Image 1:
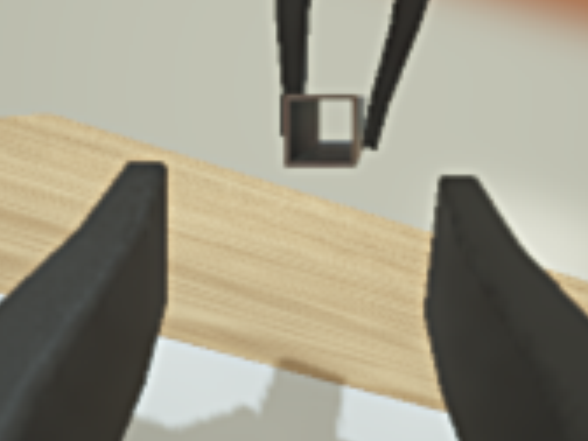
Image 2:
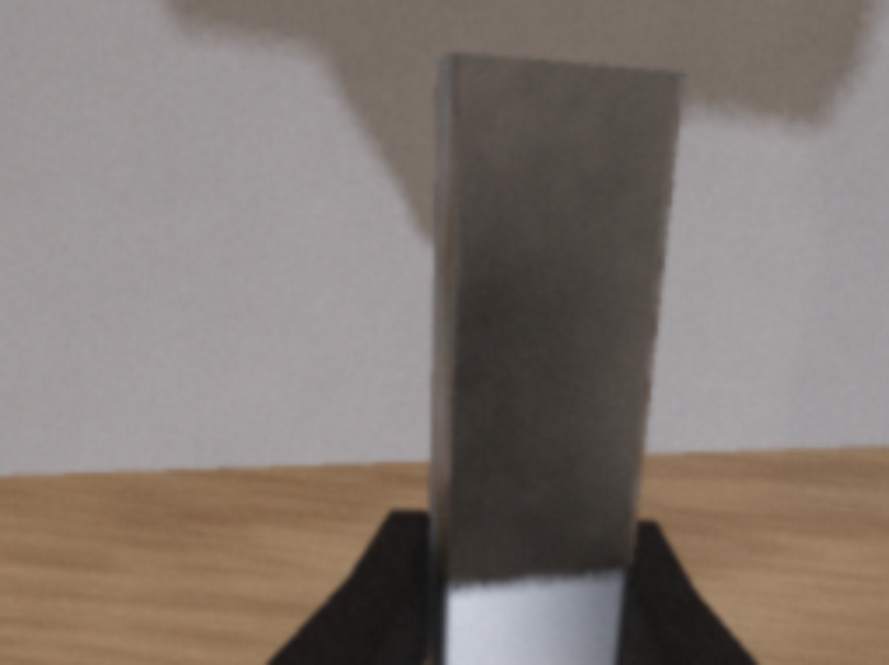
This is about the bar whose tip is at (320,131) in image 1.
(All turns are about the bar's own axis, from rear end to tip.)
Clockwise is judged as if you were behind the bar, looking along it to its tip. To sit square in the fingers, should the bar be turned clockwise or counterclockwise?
counterclockwise
